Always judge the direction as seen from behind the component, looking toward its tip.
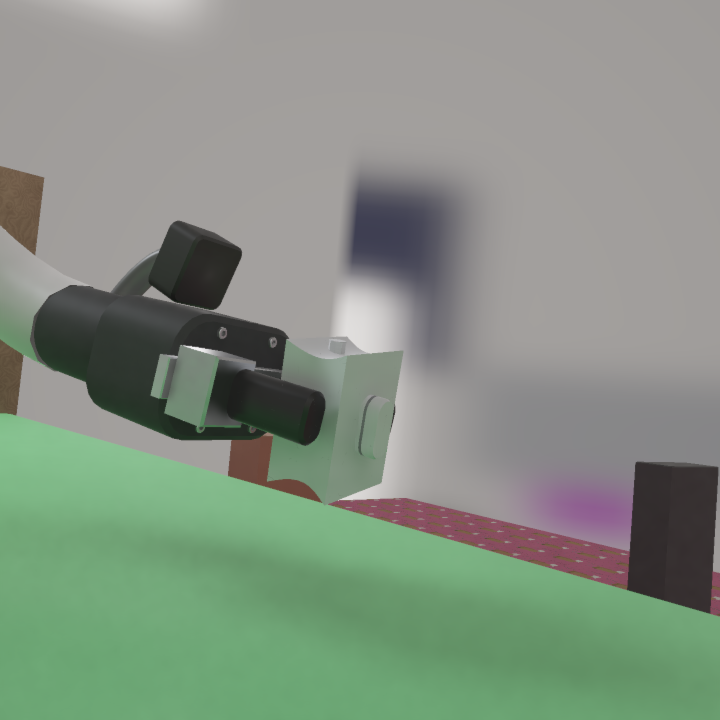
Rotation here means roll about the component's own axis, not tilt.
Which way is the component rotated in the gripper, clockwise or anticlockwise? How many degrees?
clockwise, 9°
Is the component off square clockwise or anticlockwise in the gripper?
clockwise
